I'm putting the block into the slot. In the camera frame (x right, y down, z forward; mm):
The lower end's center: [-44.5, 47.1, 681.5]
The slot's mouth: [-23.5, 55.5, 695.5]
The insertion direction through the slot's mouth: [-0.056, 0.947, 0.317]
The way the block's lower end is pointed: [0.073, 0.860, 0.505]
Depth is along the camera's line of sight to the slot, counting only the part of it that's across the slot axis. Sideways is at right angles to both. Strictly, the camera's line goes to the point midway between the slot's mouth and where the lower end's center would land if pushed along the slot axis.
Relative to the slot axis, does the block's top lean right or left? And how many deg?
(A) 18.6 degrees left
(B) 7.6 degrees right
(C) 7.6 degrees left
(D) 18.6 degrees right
C
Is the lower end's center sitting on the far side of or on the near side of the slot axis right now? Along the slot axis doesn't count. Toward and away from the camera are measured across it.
Near side
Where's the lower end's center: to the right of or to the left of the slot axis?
Left
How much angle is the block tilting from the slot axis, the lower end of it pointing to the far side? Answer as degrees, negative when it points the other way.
11.8
